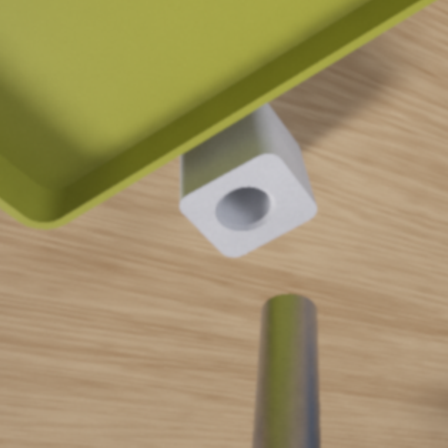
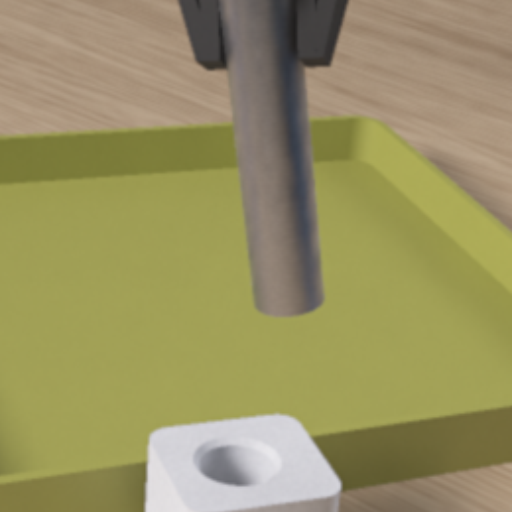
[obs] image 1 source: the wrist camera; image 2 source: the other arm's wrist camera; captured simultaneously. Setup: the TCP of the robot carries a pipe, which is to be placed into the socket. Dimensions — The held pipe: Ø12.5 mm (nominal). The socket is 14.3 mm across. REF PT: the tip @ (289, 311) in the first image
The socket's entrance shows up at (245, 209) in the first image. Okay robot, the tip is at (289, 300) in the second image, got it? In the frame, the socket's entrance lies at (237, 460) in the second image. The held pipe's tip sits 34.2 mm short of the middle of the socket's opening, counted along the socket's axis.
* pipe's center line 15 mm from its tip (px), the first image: (288, 378)
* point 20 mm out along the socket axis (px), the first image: (253, 268)
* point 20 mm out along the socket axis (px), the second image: (245, 368)
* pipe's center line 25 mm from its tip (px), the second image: (275, 165)
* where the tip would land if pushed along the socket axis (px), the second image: (272, 462)
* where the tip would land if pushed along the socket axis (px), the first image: (268, 202)
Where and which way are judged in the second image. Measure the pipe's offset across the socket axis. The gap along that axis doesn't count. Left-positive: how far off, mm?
-6.5 mm
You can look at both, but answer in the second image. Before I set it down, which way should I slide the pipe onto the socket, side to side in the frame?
Left
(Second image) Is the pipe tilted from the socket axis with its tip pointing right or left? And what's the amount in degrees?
10.6 deg right
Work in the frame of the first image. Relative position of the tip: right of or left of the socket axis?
right
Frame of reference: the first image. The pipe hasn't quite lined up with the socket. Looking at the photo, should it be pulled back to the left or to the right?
It should be pulled back to the left.
